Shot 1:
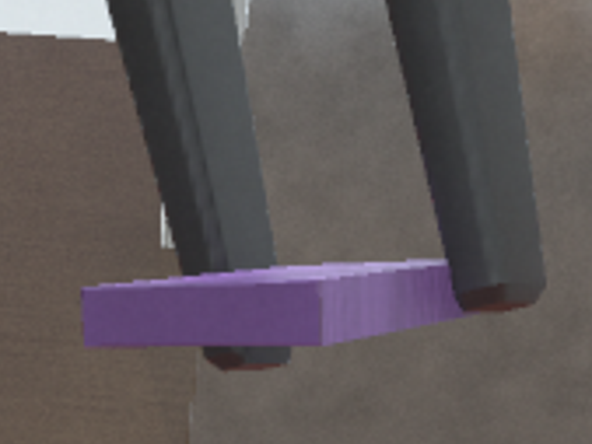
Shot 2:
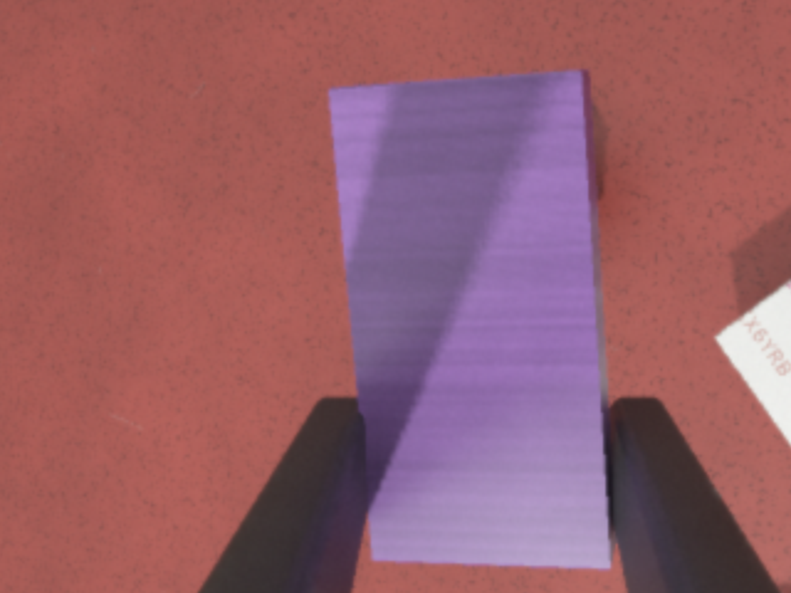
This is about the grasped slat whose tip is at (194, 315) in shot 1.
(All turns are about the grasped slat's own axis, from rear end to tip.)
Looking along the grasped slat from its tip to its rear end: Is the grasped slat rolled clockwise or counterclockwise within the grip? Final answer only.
clockwise
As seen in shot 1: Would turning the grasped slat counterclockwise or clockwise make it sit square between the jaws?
counterclockwise
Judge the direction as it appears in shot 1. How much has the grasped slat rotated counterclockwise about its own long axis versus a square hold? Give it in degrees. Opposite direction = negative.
-12.8
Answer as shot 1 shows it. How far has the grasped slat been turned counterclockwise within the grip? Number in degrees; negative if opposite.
-12.8
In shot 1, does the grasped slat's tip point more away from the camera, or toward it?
toward
